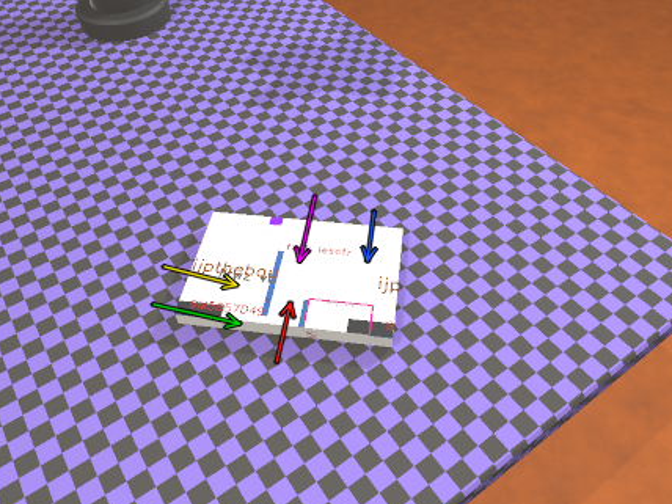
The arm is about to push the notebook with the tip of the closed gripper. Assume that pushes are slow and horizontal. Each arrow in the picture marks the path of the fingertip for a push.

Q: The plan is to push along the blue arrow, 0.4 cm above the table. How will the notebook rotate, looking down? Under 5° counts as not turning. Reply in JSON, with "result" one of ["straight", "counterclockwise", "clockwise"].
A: {"result": "clockwise"}
